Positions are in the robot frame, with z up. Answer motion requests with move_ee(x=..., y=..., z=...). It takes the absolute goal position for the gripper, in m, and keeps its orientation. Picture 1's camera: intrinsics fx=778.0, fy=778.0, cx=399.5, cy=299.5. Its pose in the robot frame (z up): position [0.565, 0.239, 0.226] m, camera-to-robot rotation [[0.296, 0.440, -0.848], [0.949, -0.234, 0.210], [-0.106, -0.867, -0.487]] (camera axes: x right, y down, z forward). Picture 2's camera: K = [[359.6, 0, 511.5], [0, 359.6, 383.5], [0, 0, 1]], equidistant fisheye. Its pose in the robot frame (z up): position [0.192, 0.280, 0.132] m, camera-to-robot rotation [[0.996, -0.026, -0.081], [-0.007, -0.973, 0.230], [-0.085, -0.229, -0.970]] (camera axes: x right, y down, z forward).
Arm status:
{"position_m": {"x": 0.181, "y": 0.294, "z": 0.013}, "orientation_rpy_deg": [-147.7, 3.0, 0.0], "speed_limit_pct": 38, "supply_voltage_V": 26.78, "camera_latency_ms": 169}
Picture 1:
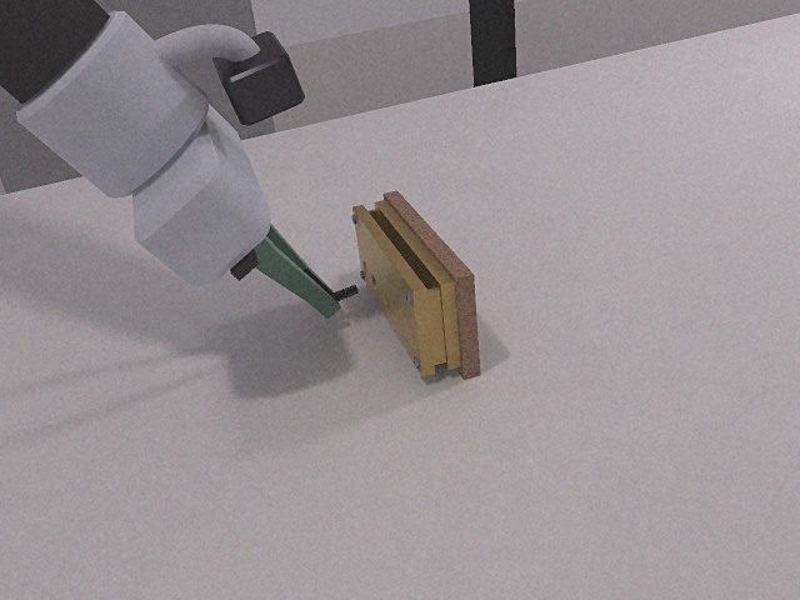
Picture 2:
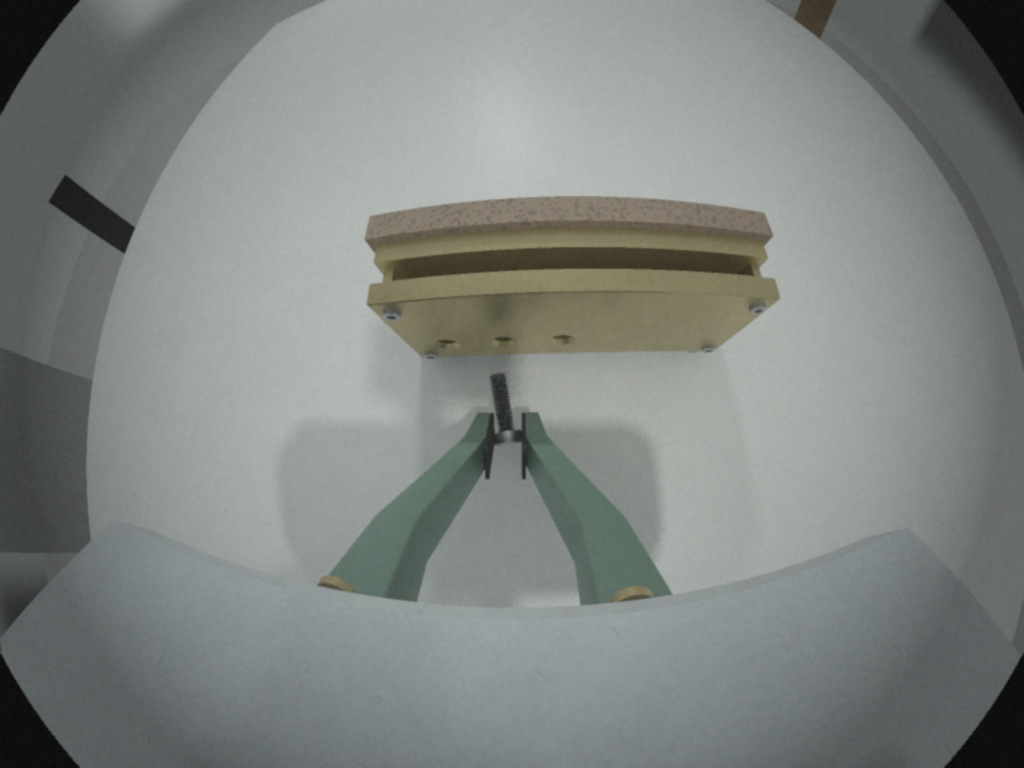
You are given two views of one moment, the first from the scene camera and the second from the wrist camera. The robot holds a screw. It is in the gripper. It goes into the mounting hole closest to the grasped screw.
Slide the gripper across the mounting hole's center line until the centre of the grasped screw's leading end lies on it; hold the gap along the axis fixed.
move_ee(x=0.183, y=0.294, z=0.016)

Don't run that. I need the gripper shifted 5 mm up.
move_ee(x=0.181, y=0.294, z=0.018)
